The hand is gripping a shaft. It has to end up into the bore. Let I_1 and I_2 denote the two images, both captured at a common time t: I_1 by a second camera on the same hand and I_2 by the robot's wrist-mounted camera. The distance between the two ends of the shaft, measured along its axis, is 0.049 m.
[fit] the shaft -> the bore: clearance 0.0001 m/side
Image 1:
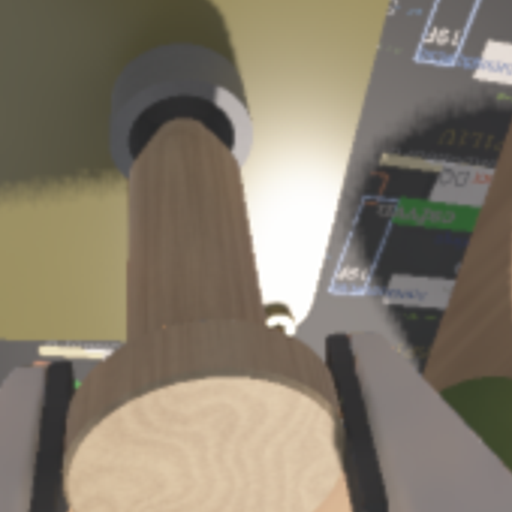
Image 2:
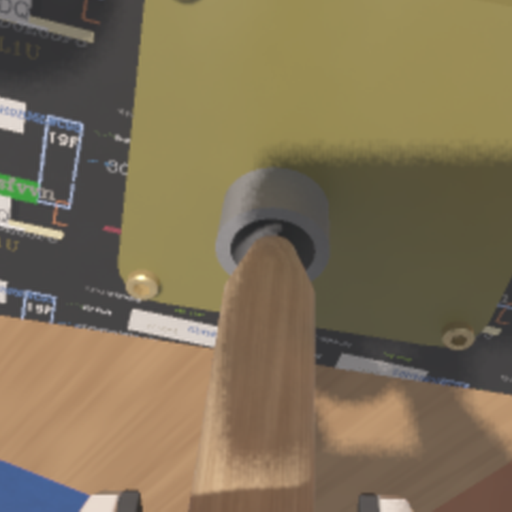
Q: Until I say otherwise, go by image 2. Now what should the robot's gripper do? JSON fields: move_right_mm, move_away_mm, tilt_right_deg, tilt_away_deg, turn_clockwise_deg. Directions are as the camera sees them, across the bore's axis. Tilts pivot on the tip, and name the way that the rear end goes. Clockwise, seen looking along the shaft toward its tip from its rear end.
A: {"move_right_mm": 0.0, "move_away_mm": 0.0, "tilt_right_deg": 0, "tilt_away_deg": 0, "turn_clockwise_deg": 0}
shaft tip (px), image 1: (182, 141)
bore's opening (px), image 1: (182, 140)
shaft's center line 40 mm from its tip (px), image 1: (201, 387)
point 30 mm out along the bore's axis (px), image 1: (195, 306)
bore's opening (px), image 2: (272, 250)
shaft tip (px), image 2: (272, 251)
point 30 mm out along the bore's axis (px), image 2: (257, 440)
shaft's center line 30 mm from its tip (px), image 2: (257, 442)
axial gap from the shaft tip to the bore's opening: 0.2 mm
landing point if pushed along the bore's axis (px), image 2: (272, 250)
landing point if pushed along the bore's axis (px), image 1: (182, 140)
